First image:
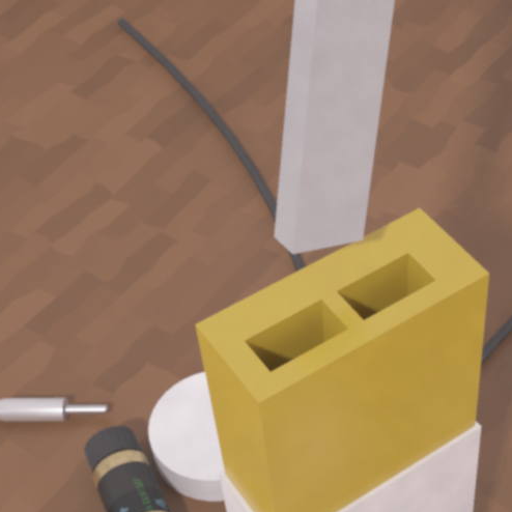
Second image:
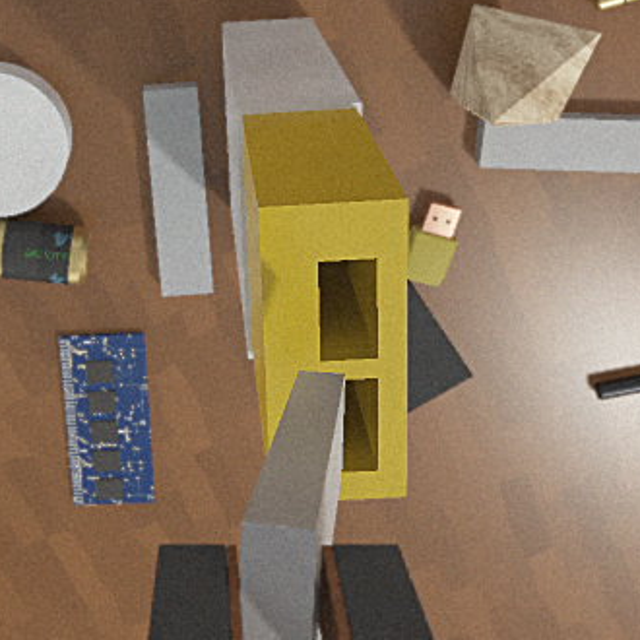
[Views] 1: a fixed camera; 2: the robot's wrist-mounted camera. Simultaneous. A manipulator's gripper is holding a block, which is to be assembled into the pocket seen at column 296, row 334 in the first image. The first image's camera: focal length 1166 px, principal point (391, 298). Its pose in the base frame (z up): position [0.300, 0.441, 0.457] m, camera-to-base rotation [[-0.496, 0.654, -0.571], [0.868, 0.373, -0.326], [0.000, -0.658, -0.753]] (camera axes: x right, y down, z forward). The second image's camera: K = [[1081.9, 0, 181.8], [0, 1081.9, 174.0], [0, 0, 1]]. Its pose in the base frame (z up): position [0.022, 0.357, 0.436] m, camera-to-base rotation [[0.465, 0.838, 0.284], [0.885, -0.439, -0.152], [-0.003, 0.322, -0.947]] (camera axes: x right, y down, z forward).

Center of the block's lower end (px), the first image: (318, 238)
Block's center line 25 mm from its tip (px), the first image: (329, 145)
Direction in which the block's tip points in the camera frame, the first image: [-0.13, 0.85, 0.51]
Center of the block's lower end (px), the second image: (320, 422)
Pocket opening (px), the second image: (350, 426)
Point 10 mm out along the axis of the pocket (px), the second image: (357, 452)
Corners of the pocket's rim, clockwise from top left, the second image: (320, 381), (378, 377), (378, 470), (323, 473)
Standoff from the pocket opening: 19.1 mm
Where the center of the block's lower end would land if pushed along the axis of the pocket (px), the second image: (309, 373)
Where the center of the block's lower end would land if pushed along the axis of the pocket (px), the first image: (322, 290)
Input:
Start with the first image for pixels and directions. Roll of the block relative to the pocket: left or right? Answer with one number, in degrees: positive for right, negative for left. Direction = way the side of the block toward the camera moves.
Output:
-4
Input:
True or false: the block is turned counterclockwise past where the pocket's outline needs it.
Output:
False
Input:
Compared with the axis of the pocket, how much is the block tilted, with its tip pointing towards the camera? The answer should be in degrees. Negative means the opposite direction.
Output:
17
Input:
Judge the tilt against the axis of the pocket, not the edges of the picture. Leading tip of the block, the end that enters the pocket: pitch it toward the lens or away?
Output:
Away
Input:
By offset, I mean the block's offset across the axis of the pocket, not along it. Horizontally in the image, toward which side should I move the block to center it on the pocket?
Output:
The left.
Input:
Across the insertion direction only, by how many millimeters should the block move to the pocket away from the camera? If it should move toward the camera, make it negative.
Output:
-14.0 mm
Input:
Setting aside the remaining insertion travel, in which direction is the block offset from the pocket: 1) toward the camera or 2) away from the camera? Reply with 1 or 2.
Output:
2
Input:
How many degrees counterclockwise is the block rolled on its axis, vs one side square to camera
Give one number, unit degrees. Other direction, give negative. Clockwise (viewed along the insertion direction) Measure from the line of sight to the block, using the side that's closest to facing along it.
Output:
34
